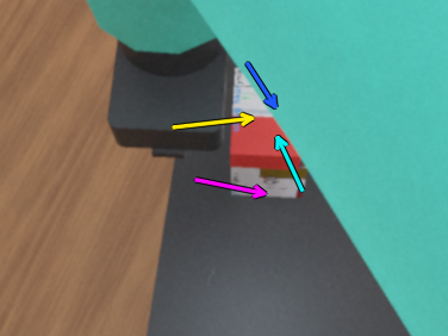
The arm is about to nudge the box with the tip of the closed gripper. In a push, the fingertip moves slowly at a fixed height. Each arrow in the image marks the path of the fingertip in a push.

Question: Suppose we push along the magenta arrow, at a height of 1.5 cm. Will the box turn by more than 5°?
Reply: Yes.
